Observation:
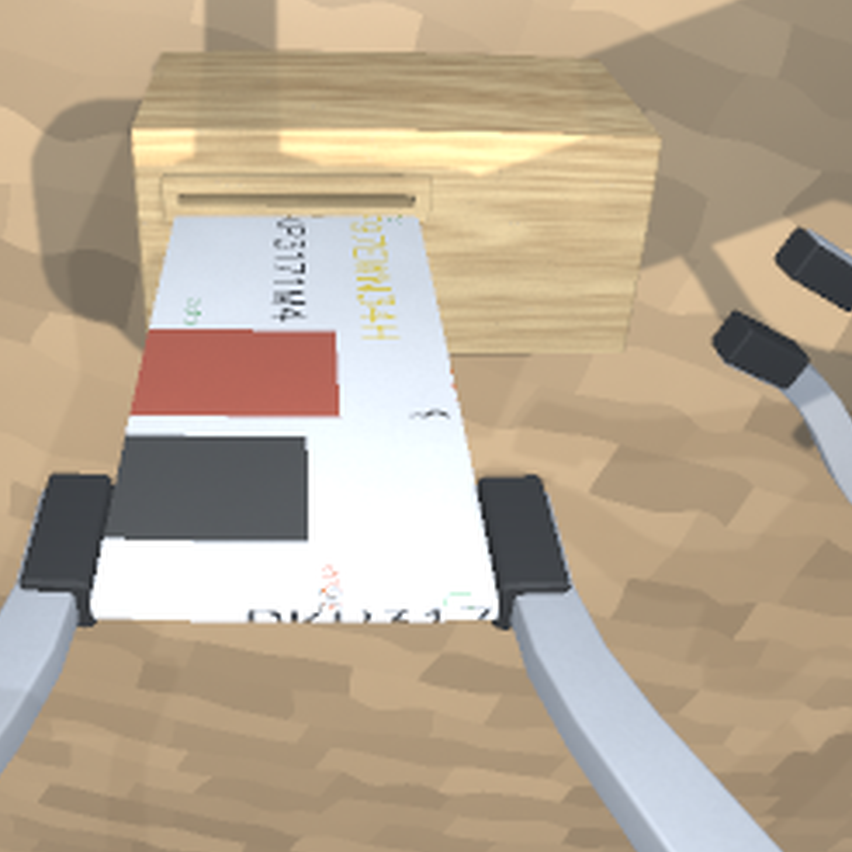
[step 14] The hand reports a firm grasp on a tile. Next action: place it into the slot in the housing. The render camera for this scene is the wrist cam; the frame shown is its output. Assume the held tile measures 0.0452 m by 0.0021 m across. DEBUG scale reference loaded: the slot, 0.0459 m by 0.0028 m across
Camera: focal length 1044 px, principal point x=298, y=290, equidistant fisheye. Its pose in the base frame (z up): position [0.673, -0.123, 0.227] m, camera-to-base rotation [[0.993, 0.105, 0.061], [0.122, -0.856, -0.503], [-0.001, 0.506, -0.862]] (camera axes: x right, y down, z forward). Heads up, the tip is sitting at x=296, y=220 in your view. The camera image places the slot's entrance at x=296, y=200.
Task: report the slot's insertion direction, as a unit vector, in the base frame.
[0.00, 0.00, -1.00]

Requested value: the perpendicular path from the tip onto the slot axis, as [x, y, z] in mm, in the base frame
[0.0, 0.0, 0.0]

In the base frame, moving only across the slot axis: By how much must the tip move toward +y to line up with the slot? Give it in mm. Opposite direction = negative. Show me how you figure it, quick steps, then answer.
Move to the right ≈ 0.0 mm, along [0.99, 0.12, 0.00]
Move away from the viewer ≈ 0.0 mm, along [0.12, -0.99, 0.00]
y: 0.0 × 0.12 + 0.0 × -0.99 = 0.0 mm
Answer: 0.0

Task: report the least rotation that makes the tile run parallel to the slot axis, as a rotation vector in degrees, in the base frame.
[0, 0, 0]

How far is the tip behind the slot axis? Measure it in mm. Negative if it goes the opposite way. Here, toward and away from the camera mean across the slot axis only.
0.0

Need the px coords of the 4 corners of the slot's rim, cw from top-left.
x=177, y=193, x=415, y=194, x=414, y=207, x=178, y=206

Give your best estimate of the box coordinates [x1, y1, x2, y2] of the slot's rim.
[177, 193, 415, 207]

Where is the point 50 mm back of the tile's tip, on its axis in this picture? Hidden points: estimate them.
x=295, y=376

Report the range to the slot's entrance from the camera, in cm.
20.2 cm

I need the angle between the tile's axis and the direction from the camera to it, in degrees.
27°

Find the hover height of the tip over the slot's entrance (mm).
8.9 mm

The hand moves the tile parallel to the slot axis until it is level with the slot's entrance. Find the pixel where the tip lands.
x=296, y=200
